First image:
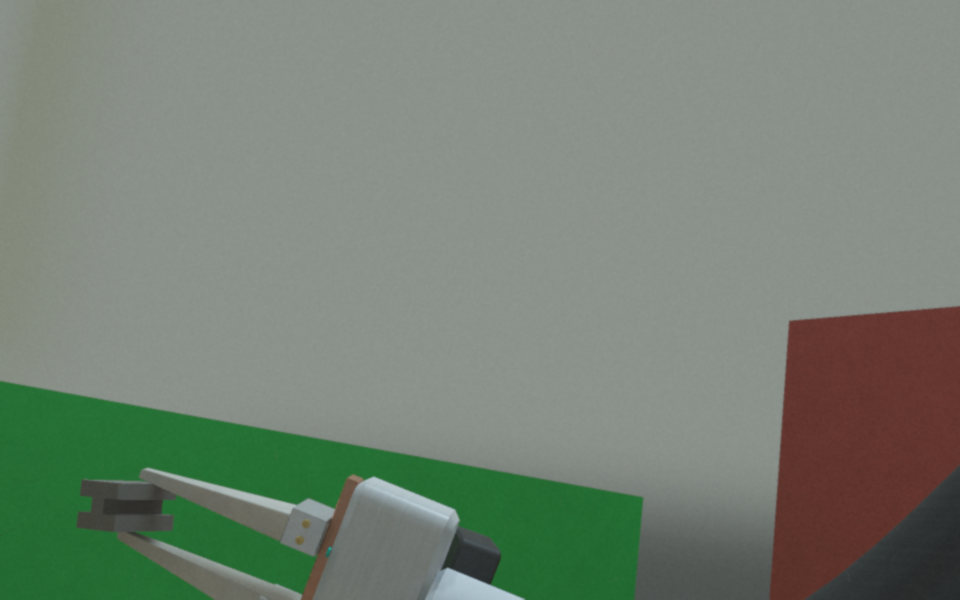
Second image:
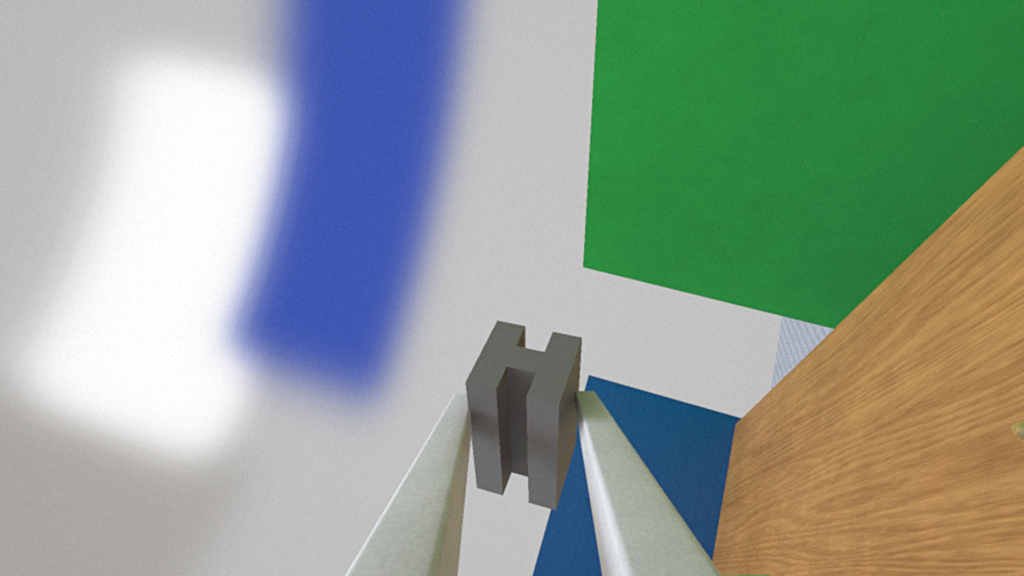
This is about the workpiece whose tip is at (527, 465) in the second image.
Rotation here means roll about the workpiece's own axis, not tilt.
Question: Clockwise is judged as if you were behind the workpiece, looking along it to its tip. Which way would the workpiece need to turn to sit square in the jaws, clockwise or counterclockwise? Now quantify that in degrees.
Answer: Counterclockwise, 19 degrees

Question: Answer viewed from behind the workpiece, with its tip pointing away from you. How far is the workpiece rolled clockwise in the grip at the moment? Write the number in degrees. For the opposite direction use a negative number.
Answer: 19

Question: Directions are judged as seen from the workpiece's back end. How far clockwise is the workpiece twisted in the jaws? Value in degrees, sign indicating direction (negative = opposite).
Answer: 19

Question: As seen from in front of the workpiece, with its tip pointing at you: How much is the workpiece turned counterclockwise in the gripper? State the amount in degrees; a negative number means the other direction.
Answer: 19

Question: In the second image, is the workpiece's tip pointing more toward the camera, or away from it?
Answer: Away
